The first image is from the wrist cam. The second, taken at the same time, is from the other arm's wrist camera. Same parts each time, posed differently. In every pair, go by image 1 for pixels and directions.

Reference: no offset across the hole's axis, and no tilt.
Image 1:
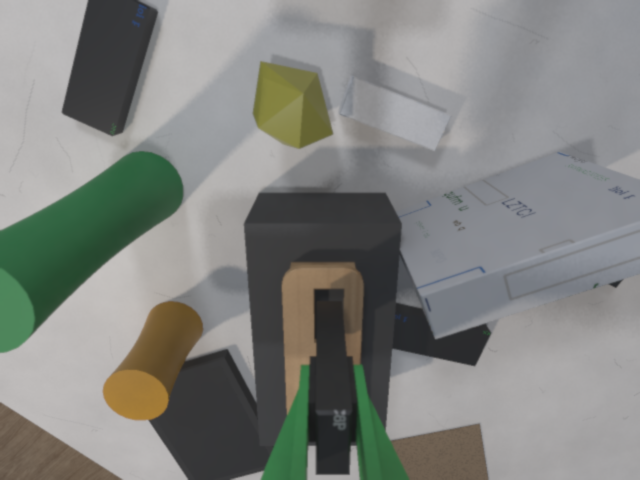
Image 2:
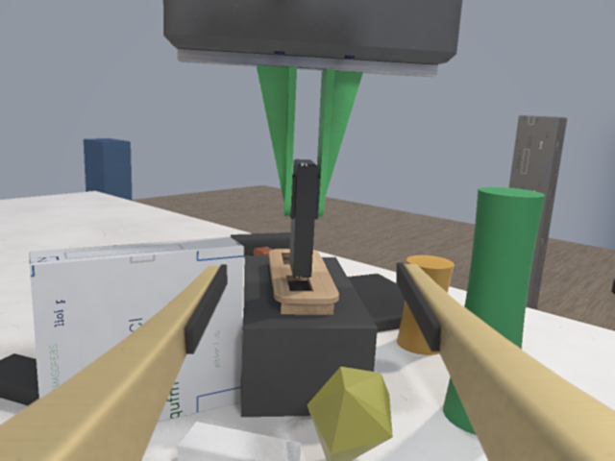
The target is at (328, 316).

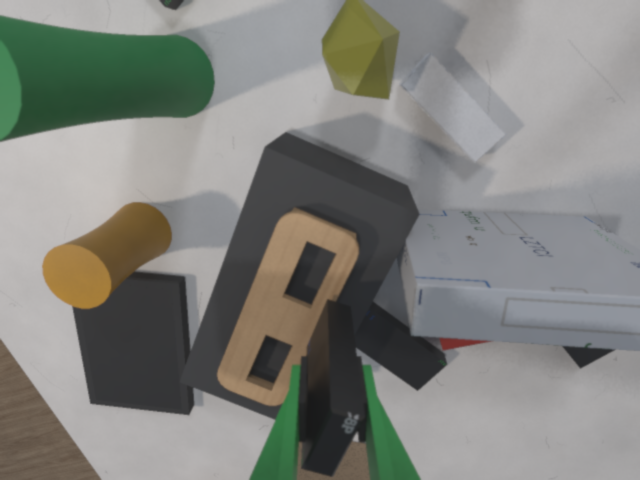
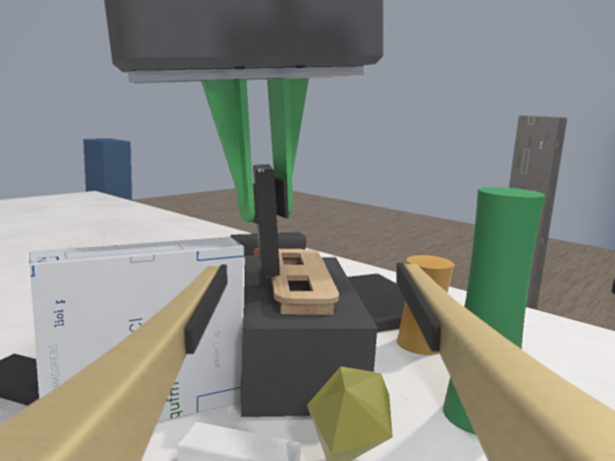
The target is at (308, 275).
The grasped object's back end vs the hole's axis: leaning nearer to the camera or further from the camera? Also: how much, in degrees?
0°
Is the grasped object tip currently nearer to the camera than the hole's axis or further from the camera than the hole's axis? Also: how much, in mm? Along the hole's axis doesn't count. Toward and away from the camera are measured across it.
21 mm further
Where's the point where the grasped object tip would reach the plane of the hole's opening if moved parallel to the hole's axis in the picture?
(328, 323)
